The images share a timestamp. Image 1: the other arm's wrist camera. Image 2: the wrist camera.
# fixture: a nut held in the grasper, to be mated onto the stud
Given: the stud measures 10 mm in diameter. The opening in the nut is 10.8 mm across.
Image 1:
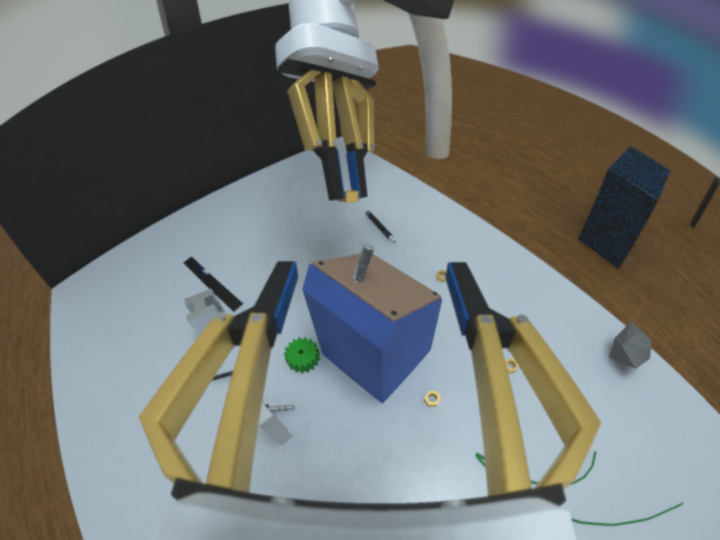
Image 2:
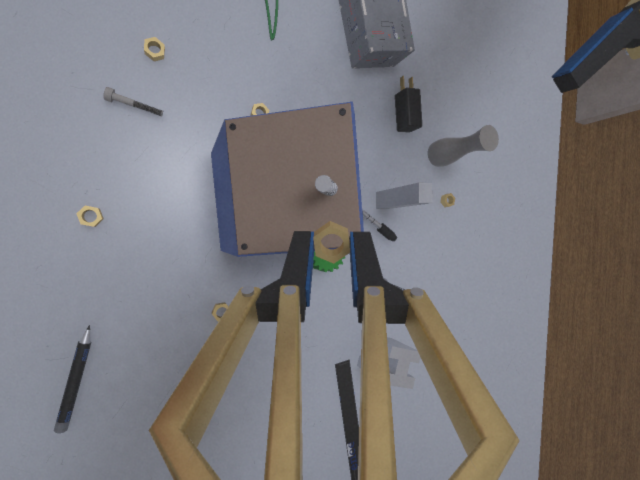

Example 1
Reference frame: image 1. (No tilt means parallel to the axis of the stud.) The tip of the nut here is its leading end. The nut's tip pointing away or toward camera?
toward
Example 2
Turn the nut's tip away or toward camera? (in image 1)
away
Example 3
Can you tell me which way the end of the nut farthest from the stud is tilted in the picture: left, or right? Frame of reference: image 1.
Left
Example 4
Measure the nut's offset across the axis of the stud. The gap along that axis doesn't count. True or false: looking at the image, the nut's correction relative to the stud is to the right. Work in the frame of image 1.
True
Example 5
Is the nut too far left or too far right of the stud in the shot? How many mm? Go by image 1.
Left, 27.7 mm
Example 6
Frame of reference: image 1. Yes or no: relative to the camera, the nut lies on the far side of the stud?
Yes
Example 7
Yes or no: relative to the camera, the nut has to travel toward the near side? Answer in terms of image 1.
Yes
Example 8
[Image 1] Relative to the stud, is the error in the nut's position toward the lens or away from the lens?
Away from the lens
